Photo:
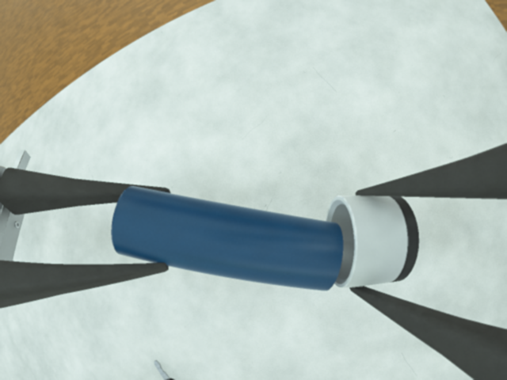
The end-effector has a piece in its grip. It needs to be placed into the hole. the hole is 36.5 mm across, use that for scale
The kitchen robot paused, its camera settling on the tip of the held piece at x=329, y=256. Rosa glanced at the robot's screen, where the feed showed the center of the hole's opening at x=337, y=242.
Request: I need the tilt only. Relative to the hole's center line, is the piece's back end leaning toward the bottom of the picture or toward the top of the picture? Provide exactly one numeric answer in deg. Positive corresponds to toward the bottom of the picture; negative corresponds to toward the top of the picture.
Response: -10
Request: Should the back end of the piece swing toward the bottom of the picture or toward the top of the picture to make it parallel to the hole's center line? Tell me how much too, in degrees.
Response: 10° down
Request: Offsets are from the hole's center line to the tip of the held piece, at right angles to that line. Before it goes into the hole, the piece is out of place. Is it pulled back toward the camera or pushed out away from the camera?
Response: Pushed out
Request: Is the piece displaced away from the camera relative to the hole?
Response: Yes
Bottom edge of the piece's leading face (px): x=324, y=290
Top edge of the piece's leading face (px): x=333, y=222
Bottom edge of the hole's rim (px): x=338, y=279
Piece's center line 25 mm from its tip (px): x=279, y=249
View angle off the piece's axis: 70°
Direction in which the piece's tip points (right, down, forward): [0.98, 0.18, 0.05]
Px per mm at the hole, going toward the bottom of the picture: 2.1
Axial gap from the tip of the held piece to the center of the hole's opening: 3.7 mm
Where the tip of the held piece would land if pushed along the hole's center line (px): x=336, y=256
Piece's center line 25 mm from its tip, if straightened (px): x=278, y=258
